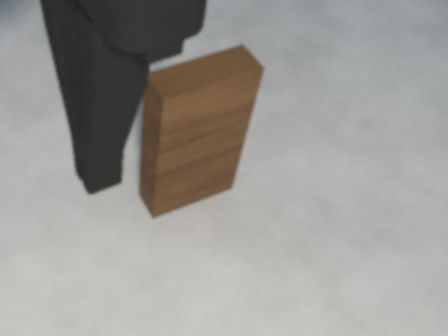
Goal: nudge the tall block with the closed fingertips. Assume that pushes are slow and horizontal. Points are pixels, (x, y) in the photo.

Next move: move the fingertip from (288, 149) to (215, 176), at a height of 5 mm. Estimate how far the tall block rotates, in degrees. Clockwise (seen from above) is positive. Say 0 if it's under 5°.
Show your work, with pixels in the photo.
In the photo, it goes mostly left.
The center of mass is at (194, 138). Projected to the push's height, it's at (186, 186).
The push's line passes through the center of mass.
Pushing left, through the center of mass, slides it with almost no turn.
Answer: 0
